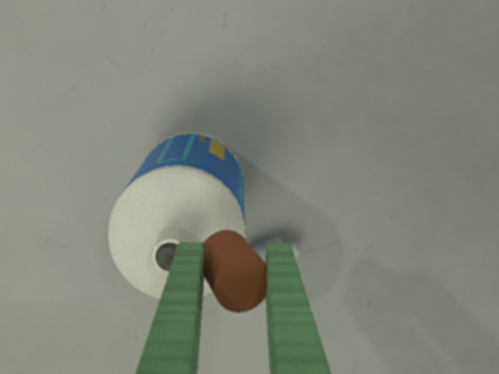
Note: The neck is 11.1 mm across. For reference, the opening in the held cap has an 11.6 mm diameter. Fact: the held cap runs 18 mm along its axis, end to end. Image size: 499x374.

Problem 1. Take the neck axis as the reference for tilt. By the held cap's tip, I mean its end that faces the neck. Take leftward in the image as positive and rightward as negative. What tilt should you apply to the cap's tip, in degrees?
-17°

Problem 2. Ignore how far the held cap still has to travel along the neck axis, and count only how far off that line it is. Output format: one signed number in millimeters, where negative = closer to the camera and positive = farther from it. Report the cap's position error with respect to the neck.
-4.2

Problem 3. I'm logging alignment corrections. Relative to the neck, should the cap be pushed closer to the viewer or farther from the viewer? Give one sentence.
It should be pushed farther from the viewer.

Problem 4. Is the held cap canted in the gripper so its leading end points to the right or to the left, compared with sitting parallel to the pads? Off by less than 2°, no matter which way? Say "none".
left

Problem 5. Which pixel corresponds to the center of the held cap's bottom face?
(223, 255)

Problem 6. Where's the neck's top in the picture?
(170, 256)

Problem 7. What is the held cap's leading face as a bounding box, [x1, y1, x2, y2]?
[197, 229, 249, 281]

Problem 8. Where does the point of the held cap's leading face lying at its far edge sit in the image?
(219, 281)

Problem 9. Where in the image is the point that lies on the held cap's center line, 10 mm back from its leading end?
(233, 270)

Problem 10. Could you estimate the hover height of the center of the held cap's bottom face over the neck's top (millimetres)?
2.4

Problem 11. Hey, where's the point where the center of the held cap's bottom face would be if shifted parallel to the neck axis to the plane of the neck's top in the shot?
(224, 252)
